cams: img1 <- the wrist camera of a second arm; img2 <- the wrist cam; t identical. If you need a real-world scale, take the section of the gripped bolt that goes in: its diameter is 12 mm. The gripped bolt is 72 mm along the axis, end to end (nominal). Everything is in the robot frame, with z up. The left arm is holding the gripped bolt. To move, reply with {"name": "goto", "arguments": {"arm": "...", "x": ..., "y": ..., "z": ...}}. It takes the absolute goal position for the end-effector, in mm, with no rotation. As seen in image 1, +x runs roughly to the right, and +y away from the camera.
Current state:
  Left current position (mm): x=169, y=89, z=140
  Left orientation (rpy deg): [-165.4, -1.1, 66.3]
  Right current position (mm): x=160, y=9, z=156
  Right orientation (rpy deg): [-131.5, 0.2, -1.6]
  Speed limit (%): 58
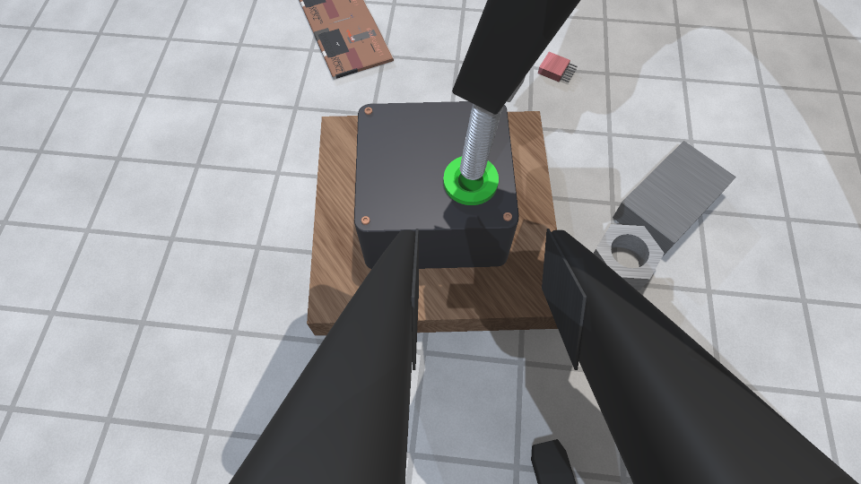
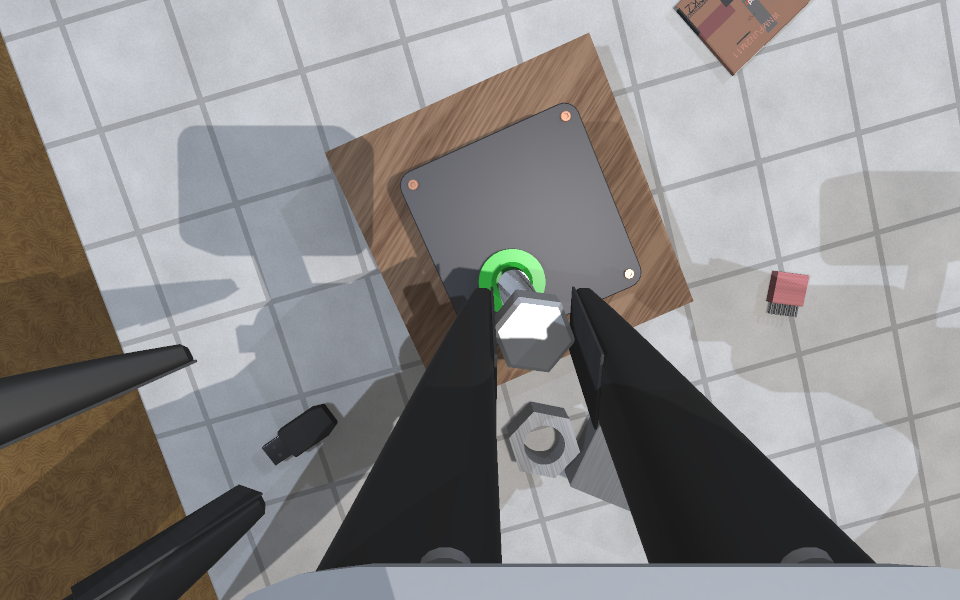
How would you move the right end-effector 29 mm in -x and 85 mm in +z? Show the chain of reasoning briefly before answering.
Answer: Now at x=160, y=9, z=156
Move by x=-29, y=0, z=85
x: 160 - 29 = 131
y: 9 + 0 = 9
z: 156 + 85 = 241
Final answer: {"name": "goto", "arguments": {"arm": "right", "x": 131, "y": 9, "z": 241}}
